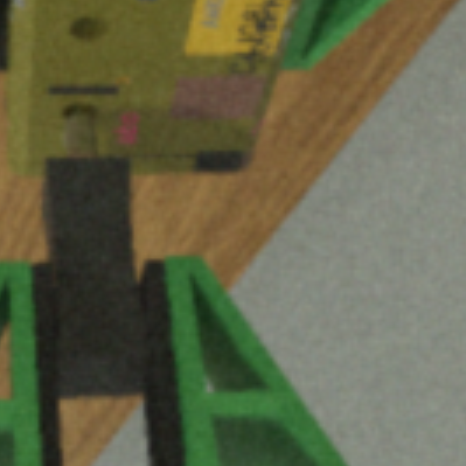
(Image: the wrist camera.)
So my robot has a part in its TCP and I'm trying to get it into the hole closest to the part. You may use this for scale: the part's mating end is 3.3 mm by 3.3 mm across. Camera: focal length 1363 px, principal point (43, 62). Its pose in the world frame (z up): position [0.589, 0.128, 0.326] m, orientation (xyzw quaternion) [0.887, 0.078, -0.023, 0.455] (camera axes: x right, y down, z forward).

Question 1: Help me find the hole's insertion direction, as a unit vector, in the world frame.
[-0.16, 0.00, -0.99]
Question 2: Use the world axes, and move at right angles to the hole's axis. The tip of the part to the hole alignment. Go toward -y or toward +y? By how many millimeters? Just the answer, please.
0.0 mm
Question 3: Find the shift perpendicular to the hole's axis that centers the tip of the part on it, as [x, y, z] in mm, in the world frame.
[0.0, 0.0, 0.0]
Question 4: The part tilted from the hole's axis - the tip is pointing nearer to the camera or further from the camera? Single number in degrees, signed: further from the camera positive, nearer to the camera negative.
0
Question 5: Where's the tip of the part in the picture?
(79, 122)
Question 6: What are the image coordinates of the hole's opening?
(79, 112)
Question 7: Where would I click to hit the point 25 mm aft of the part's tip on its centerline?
(96, 339)
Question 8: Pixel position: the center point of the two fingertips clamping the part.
(94, 283)
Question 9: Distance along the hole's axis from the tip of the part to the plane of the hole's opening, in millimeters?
1.2 mm
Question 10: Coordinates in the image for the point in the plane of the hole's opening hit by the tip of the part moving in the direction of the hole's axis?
(79, 112)
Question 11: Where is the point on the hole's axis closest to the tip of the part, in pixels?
(80, 122)
